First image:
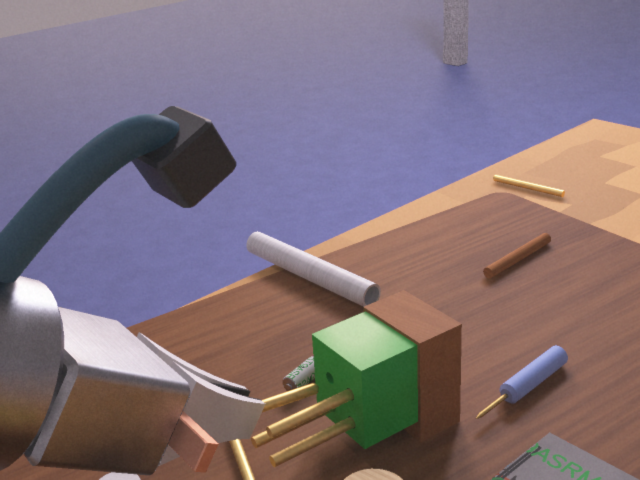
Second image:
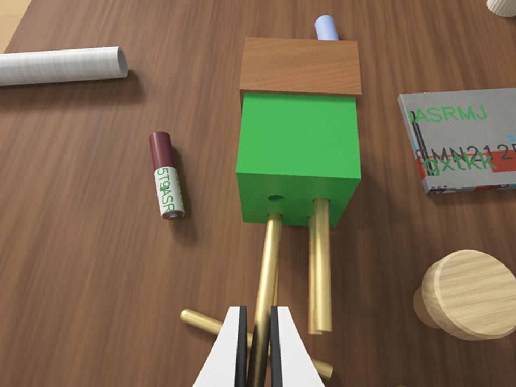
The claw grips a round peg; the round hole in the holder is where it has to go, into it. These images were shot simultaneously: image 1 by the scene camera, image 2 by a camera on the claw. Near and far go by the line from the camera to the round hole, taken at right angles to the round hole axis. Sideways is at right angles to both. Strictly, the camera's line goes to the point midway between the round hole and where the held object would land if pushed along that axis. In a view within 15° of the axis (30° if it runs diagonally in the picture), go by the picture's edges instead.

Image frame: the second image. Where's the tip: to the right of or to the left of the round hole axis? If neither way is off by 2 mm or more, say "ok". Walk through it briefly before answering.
Tip at (275, 218), round hole at (276, 198)
Gap along the axis ≈ 6.8 mm
Pushed straight in, it lands at (276, 201)
Its miss has a component of 0.3 px to the left
Scale that way ≈ 2.77 px/mm
Offset = 0.3 / 2.77 = 0.1 mm
Answer: ok

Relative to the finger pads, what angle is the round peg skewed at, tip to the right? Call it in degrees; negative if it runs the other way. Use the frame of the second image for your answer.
7

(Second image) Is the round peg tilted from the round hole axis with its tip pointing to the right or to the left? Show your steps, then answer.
Tip at (275, 218)
50 mm back along its center line: (256, 375)
If it were straight, that would be at (267, 377)
The difference has a component of 11.1 px to the left
At about 3.46 px/mm, that's 11.1 / 3.46 = 3.2 mm
Its back end leans asin(3.2 / 50) = 4° that way, so its tip points to the right
Answer: Right

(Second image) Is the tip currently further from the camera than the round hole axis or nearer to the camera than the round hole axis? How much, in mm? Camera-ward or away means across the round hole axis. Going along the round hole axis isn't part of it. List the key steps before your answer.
The second image: tip at (275, 218), round hole at (276, 198)
The first image: tip at (318, 387), round hole at (329, 378)
Let g be the gap along the axis, d the offset away from the second image's camera, and s the offset to the right in the second image
s ≈ -0.1 mm
In the second image it looks 7.2 mm out along the axis: 0.91 g + 0.42 d = 7.2
In the first image it looks 1.7 mm across the axis (down is positive): 0.77 d + 0.63 s = 1.7
Solving: g = 6.9 mm, d = 2.3 mm
Answer: 2.3 mm further

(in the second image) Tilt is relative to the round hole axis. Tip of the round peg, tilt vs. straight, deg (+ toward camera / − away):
-4°

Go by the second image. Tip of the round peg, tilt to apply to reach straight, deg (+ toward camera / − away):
4°
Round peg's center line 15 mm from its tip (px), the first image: (290, 396)
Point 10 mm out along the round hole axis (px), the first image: (312, 386)
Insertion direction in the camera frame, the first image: [0.82, -0.29, 0.49]
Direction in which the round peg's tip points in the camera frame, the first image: [0.86, -0.21, 0.47]
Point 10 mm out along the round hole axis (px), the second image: (275, 224)
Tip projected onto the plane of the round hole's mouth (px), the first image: (330, 382)
